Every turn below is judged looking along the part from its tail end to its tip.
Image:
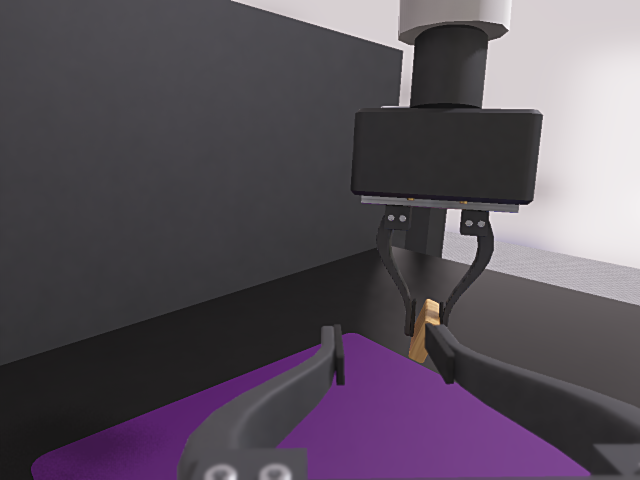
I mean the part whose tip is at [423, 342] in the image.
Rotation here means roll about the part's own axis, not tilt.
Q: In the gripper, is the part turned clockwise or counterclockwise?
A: Counterclockwise

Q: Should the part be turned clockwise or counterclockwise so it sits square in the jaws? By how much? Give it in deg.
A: 18.8° clockwise
